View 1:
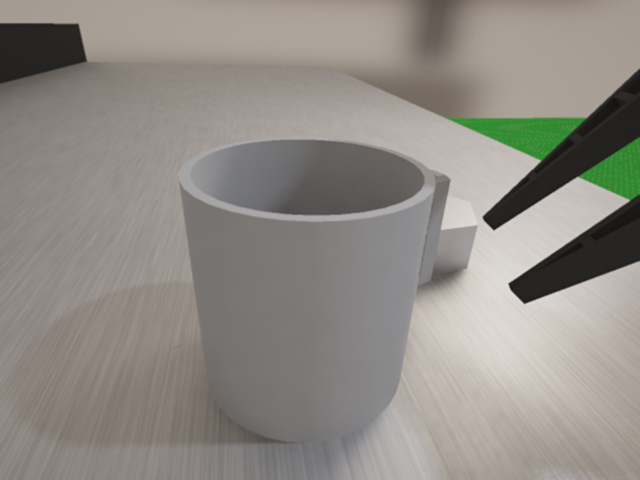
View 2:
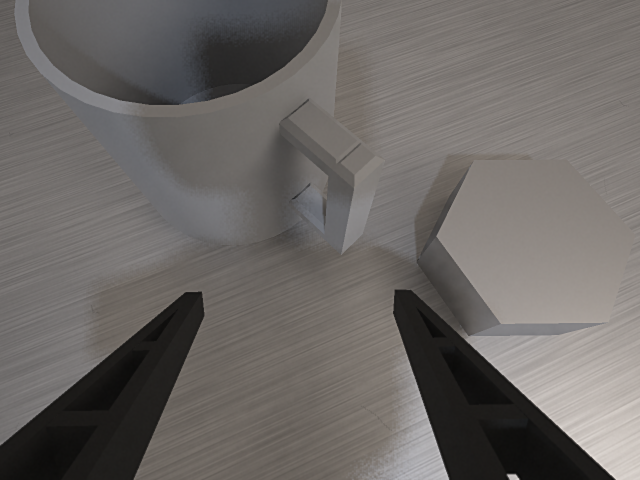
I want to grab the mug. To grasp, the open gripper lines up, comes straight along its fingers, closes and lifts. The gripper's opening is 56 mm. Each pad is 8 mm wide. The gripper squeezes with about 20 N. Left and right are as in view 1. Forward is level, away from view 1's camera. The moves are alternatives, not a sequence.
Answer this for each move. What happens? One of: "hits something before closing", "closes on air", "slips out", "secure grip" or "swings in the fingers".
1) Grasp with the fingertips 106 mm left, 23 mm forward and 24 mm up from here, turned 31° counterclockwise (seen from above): secure grip
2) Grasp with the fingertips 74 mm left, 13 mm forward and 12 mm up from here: secure grip
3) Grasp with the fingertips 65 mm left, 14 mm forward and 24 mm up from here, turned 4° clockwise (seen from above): secure grip
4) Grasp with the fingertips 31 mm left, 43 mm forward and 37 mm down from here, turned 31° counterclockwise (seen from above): hits something before closing
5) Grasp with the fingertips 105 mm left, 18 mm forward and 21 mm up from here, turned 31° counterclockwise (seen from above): secure grip
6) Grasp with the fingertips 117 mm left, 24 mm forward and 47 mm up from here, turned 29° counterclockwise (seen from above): closes on air
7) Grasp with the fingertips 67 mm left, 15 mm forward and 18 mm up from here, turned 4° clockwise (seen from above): secure grip
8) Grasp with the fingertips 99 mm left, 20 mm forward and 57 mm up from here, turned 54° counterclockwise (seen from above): closes on air
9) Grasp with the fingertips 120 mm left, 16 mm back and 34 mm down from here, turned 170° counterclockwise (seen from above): hits something before closing
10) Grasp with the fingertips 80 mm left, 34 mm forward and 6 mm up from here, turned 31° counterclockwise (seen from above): hits something before closing
